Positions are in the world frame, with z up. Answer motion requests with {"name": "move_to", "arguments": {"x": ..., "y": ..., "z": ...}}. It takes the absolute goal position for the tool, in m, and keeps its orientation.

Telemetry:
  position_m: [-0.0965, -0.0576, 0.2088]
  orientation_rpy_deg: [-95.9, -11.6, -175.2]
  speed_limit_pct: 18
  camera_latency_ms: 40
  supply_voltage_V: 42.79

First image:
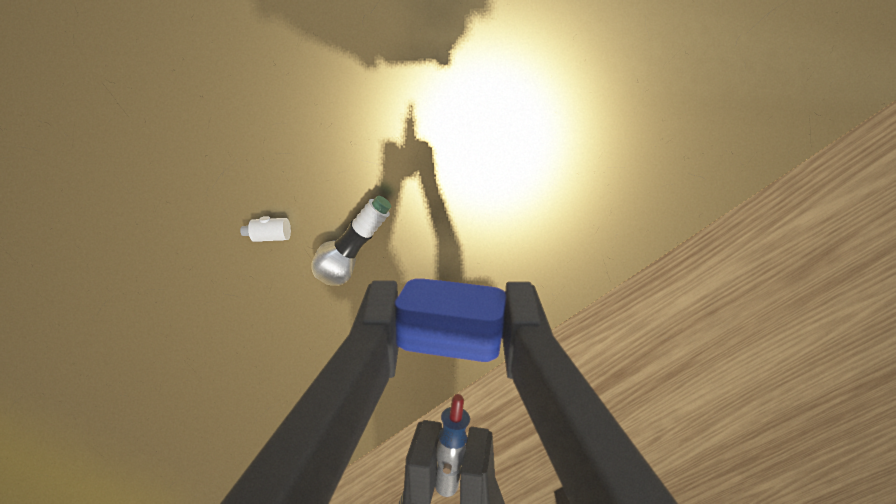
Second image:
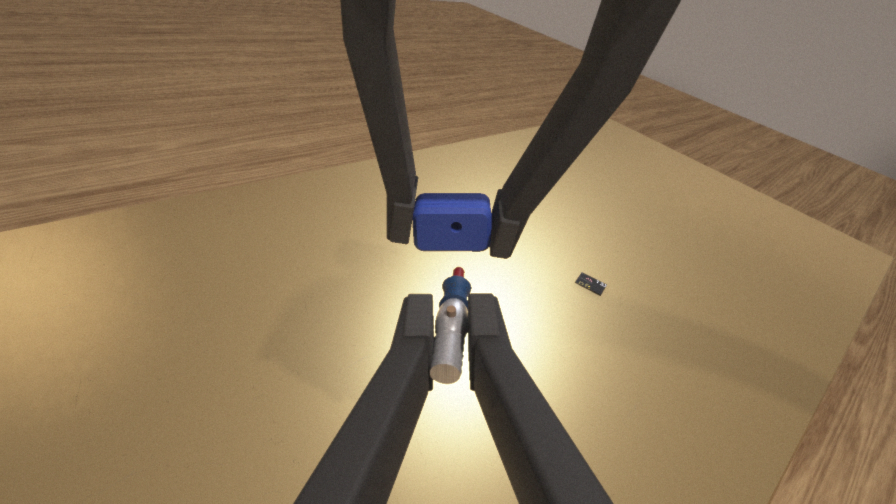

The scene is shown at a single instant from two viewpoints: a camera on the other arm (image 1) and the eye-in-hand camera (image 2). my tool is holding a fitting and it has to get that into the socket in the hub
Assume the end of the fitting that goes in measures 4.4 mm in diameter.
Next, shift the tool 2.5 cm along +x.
{"name": "move_to", "arguments": {"x": -0.0715, "y": -0.0576, "z": 0.2088}}

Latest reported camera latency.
40 ms
